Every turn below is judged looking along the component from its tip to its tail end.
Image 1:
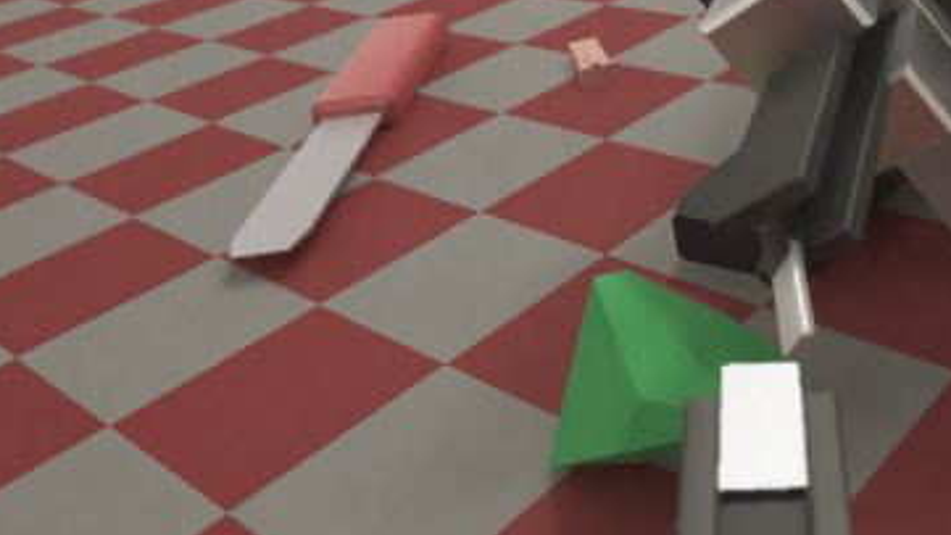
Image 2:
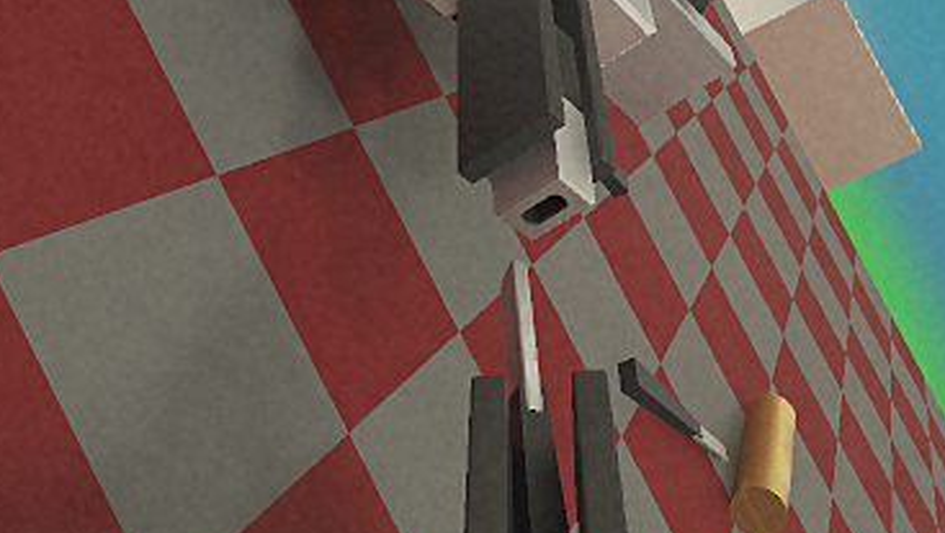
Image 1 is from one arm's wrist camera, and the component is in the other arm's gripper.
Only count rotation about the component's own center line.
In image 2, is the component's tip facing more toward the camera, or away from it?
Away
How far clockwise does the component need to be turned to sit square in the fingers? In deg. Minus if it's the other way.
19.7
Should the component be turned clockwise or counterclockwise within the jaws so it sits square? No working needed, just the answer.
Clockwise
